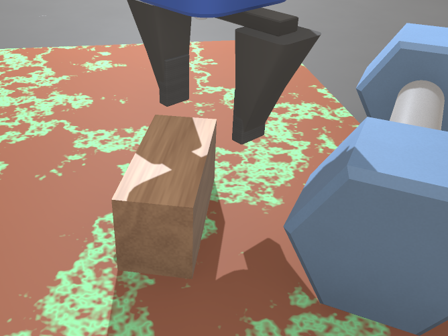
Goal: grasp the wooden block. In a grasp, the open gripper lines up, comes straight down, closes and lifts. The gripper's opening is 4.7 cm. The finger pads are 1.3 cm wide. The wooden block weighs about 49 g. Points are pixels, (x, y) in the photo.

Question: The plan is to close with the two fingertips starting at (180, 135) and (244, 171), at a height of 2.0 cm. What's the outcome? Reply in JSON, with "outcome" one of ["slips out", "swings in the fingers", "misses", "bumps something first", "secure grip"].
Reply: {"outcome": "slips out"}
